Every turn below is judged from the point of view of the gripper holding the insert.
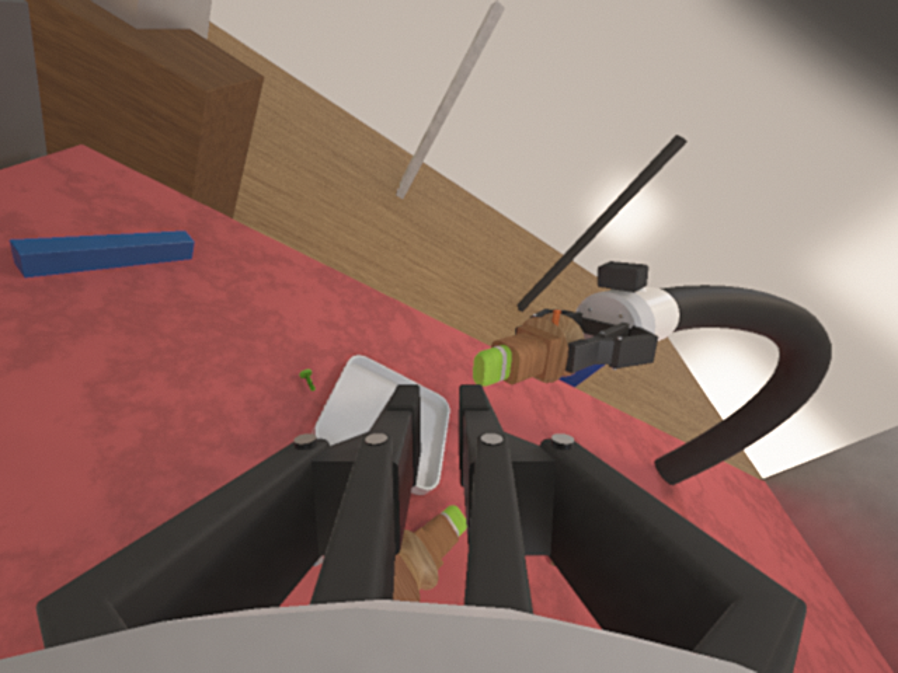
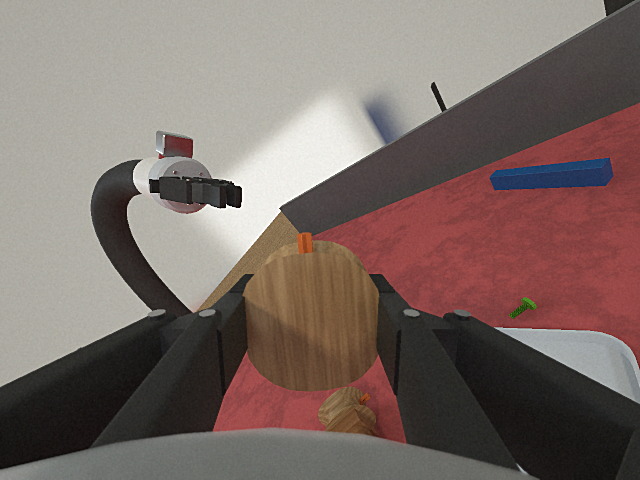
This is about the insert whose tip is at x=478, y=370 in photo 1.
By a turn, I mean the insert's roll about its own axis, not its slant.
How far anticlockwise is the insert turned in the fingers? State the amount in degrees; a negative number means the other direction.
5
